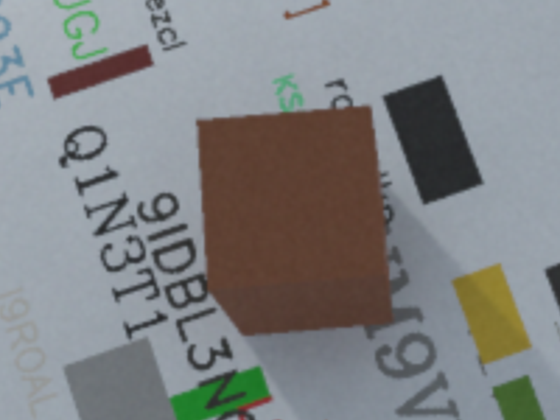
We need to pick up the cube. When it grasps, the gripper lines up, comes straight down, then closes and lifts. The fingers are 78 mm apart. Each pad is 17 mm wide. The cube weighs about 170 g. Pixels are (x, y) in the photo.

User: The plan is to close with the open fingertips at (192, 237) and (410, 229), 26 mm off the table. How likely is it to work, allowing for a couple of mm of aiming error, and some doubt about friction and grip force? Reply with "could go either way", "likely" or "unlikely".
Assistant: likely
